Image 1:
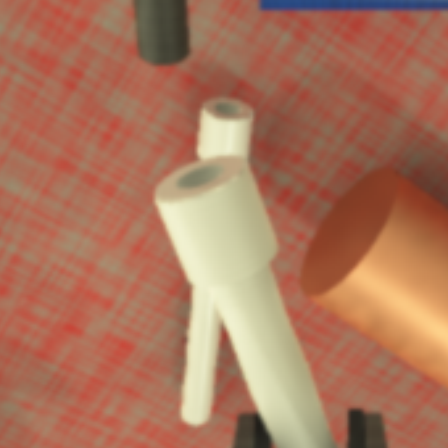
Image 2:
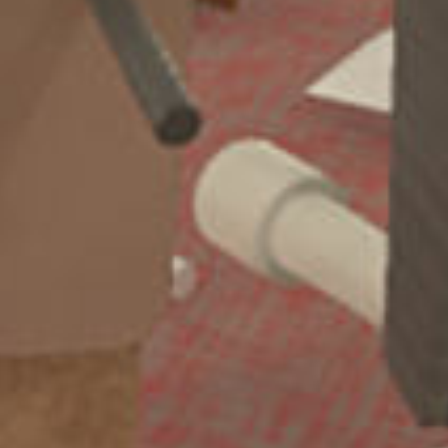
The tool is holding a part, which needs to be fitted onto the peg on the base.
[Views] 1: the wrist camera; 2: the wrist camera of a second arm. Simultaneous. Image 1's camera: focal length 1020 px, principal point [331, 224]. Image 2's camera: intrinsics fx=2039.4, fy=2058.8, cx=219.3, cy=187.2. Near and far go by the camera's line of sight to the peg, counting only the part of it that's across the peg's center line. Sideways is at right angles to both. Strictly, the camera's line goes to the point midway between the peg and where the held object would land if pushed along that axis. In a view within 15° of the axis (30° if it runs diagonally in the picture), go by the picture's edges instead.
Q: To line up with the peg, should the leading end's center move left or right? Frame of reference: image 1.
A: Left
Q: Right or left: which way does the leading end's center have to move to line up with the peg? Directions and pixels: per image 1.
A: Left
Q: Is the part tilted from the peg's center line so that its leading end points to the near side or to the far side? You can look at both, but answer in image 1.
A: Far side
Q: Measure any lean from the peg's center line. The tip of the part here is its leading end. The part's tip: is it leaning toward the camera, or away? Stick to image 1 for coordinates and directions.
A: away
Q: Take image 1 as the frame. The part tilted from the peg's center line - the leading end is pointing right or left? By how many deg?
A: 17° left
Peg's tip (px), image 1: [164, 58]
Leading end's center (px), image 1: [199, 176]
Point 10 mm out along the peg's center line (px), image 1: [171, 148]
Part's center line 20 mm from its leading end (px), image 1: [260, 331]
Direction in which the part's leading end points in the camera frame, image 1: [-0.29, -0.86, -0.42]
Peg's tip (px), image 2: [178, 127]
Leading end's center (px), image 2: [240, 192]
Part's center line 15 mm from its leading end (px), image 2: [333, 250]
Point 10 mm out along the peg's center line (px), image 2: [203, 173]
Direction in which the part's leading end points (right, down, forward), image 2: [-0.54, -0.33, 0.77]
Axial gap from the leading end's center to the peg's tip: 13 mm
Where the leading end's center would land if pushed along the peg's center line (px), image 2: [204, 128]
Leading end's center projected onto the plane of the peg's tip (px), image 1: [192, 56]
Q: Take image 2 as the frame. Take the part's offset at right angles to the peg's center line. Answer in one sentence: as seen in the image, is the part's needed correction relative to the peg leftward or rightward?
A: Its needed correction is leftward.
